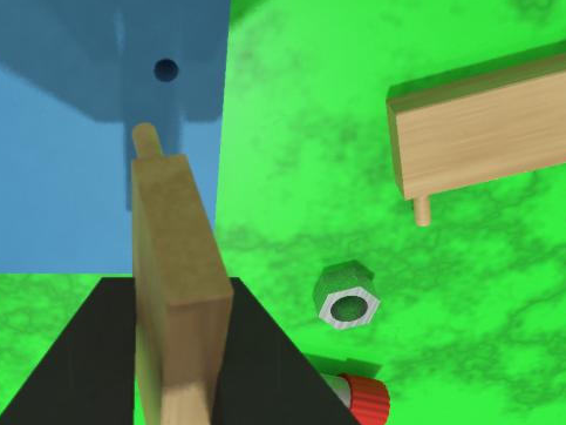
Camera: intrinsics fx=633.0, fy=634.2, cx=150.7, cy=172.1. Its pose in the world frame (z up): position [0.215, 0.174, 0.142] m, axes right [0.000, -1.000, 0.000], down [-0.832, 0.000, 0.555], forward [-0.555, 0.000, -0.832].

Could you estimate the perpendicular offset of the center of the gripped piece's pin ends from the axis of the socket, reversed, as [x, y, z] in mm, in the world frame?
[-2.2, -4.9, 0.0]

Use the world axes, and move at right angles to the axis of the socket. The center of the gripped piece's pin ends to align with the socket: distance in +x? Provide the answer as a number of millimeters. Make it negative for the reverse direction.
-2
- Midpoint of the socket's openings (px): [164, 162]

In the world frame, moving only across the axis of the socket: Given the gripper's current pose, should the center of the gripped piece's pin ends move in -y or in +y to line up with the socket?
-y
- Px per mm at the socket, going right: 4.4
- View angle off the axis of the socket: 33°
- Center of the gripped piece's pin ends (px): [142, 221]
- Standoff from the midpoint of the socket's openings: 25 mm

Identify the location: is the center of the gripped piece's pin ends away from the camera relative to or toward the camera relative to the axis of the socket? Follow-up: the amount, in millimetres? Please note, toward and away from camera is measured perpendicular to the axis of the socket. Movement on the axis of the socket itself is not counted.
Toward, 2 mm

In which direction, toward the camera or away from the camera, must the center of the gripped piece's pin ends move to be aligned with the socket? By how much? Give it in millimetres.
Away, 2 mm

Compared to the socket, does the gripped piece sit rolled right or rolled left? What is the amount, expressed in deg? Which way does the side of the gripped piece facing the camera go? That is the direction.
0°
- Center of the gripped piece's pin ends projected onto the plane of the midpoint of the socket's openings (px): [143, 154]
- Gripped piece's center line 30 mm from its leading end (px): [175, 355]

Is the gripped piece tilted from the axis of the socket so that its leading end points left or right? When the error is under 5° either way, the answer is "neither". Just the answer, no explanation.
Left

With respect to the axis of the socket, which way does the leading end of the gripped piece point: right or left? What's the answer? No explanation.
Left

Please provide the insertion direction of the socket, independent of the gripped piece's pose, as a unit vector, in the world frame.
[0.00, 0.00, -1.00]
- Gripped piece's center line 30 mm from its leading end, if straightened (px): [140, 340]

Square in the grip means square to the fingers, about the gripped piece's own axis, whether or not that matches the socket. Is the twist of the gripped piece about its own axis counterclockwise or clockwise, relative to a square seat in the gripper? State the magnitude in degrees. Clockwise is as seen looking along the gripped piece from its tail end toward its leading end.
Clockwise, 1°
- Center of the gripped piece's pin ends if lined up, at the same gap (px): [167, 229]
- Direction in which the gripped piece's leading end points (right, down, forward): [-0.19, -0.67, 0.72]
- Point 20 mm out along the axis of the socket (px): [166, 216]

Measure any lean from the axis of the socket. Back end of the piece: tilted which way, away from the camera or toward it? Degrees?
Away from the camera, 9°

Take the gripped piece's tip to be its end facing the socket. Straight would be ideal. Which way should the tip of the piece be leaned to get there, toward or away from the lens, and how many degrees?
Away from the lens, 9°
